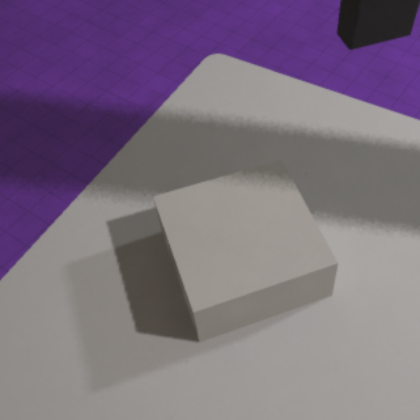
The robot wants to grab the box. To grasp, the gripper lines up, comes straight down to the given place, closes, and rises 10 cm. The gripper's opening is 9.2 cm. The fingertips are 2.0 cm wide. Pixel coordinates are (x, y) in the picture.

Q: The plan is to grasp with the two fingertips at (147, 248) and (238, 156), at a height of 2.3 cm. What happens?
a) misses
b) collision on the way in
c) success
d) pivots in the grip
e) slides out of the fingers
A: e
